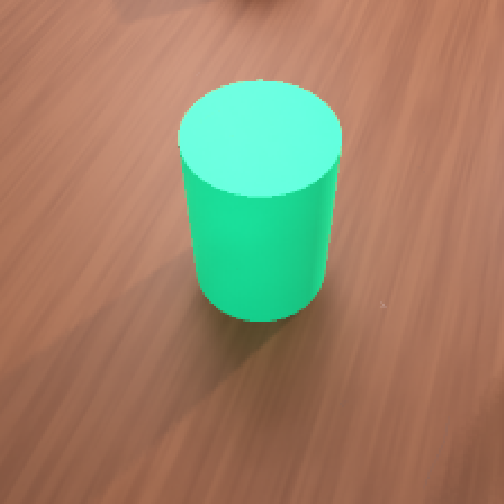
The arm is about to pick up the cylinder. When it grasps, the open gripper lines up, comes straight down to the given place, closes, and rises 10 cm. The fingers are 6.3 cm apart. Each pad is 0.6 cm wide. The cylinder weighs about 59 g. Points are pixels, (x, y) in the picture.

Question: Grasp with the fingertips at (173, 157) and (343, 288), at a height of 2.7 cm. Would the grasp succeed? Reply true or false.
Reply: true
